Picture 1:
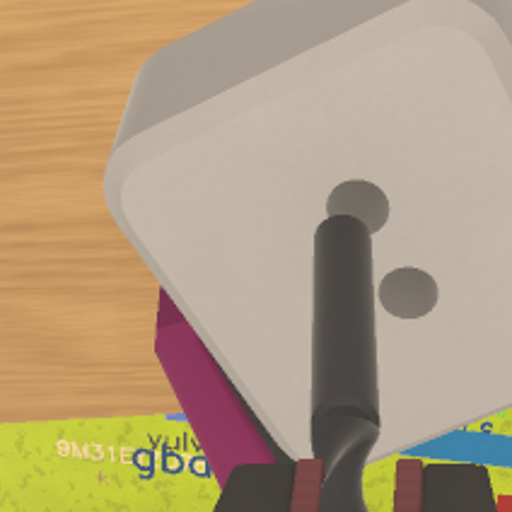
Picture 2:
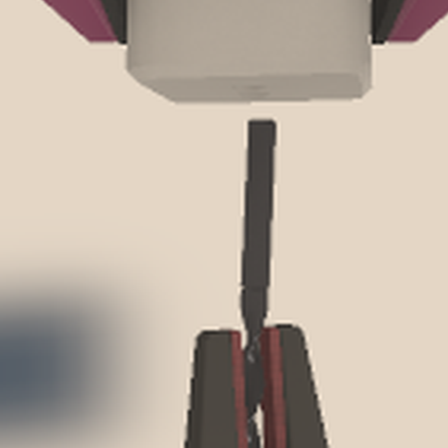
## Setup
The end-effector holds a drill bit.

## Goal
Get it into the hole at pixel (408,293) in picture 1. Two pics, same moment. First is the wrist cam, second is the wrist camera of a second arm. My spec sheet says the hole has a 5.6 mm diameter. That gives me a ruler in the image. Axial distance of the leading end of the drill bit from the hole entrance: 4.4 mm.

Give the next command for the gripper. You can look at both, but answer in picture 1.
Tilt the drill bit's tail end 3° to the left and 3° away from the viewer, pivoting on its leading end. Shift the drill bit 6.1 mm to the right and 7.9 mm away from the viewer. Then guide it straight in.
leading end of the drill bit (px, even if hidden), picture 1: (342,238)
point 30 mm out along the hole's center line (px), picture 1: (406,500)
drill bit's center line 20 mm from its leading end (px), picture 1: (344,360)
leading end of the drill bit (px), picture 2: (262,119)
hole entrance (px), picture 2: (248,88)
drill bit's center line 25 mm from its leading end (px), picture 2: (256,264)
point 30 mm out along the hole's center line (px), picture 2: (250,271)
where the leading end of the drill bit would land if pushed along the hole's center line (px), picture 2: (262,94)
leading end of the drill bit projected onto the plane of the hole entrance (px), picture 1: (344,213)

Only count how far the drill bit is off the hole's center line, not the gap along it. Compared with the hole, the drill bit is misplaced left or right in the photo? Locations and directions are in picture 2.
Right

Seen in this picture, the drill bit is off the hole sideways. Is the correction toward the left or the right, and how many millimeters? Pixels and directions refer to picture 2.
Toward the left, 2.4 mm
